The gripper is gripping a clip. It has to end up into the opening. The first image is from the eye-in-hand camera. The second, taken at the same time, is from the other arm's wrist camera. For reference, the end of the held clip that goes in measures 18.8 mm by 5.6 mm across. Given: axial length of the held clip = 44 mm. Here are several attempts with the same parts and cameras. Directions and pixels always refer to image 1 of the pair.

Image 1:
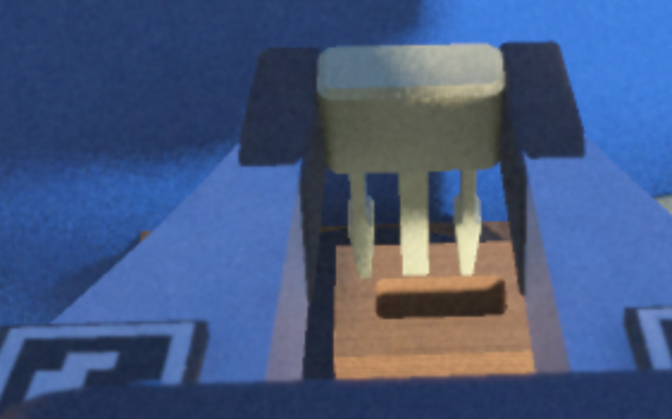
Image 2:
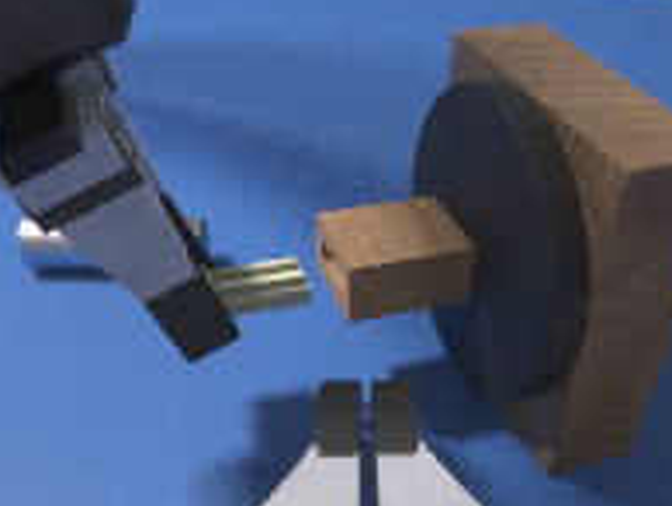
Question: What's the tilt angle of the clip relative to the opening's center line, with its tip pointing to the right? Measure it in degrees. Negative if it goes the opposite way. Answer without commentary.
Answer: 0
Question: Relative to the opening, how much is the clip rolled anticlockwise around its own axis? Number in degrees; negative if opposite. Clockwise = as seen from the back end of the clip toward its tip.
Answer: 0
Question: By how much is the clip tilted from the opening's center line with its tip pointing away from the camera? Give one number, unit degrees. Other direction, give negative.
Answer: +1
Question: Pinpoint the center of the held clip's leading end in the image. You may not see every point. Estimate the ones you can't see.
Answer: (415, 260)
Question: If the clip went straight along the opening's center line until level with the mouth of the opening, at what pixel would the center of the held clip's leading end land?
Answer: (416, 296)
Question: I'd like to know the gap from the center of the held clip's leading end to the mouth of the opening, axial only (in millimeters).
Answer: 10

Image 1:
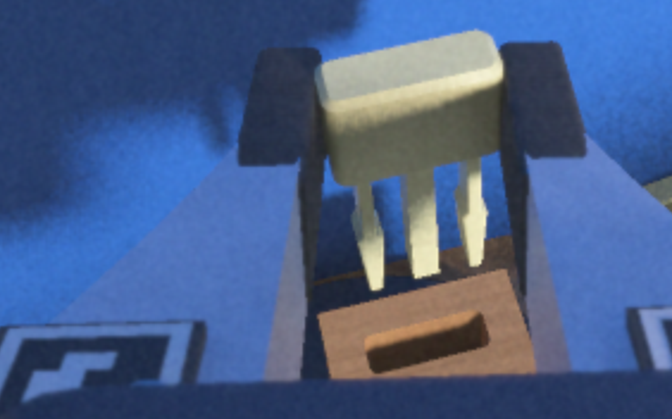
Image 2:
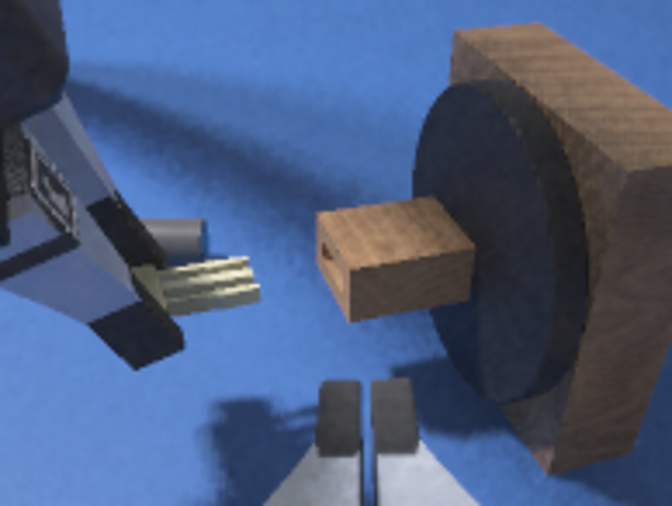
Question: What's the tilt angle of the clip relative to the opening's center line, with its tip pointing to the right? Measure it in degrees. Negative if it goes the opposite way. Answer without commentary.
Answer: 0
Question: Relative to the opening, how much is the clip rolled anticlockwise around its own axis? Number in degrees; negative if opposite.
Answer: 0
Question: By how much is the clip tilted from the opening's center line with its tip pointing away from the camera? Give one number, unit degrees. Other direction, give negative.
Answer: 0
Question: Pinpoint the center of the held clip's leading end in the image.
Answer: (422, 261)
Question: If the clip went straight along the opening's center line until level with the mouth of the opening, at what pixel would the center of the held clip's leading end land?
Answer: (428, 344)
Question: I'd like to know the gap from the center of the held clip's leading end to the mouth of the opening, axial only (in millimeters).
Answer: 25
